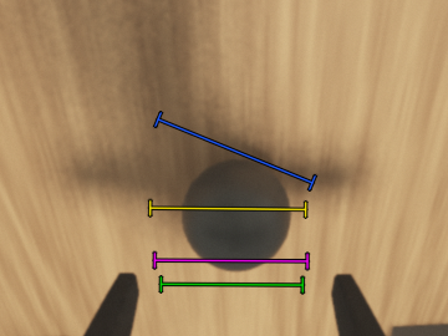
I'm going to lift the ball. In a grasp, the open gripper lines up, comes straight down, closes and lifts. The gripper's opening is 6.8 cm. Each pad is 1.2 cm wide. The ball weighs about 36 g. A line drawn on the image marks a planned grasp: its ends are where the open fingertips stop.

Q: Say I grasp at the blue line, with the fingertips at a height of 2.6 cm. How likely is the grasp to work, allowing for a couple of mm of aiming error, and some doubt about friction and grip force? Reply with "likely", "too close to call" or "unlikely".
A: unlikely
